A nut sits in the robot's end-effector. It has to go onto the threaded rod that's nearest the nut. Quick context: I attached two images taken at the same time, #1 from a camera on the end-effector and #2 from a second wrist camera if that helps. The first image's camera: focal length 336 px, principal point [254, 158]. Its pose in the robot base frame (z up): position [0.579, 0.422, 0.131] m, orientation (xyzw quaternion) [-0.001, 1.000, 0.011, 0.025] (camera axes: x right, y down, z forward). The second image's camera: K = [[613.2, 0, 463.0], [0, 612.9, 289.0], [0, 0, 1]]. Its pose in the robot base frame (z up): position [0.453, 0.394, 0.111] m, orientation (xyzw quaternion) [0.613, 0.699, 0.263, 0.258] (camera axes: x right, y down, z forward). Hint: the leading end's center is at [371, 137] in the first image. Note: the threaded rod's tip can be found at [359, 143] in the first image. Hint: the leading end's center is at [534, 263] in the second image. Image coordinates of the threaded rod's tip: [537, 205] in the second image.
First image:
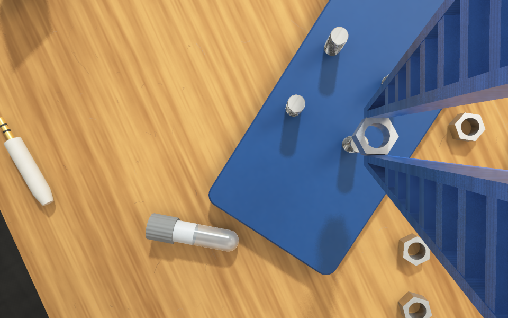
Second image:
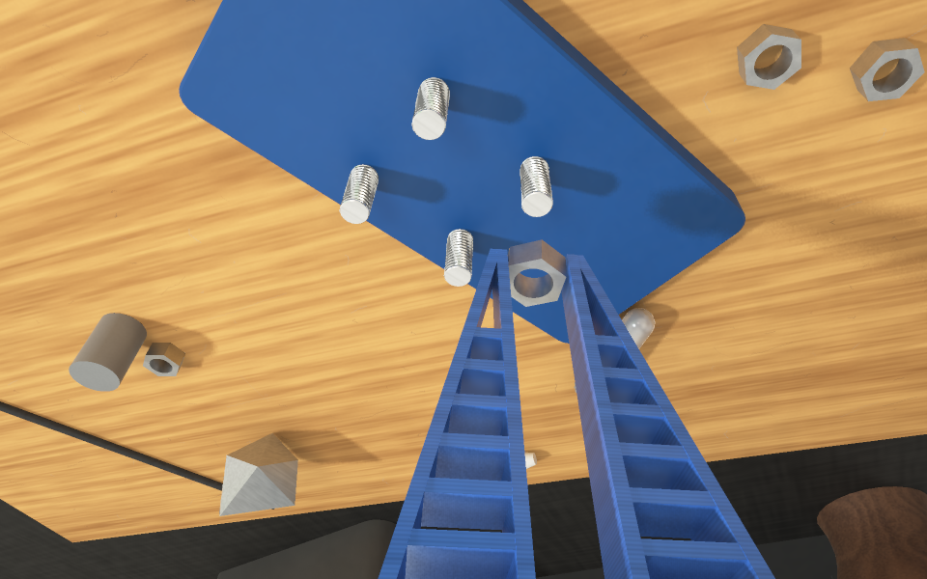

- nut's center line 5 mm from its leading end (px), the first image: [375, 136]
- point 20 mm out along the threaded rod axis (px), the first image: [373, 142]
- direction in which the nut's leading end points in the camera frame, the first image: [0.05, 0.05, 1.00]
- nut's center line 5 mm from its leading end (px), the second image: [533, 278]
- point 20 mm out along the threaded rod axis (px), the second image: [541, 256]
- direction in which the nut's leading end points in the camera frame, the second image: [0.11, -0.68, 0.73]
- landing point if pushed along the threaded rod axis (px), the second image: [530, 208]
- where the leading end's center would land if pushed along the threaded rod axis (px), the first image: [356, 139]
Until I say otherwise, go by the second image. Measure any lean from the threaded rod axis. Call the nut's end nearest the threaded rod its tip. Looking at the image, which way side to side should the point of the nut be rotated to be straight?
Left
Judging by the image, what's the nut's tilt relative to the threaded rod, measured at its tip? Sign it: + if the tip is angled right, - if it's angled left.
4°
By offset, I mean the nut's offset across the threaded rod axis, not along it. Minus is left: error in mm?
-1.8 mm
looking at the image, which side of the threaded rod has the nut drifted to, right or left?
left
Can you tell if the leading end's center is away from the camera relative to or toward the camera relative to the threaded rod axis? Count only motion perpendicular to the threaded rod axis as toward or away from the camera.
away
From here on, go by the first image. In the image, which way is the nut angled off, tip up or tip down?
Tip down
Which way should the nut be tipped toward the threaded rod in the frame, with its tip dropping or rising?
rising
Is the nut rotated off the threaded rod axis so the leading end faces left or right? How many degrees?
0°
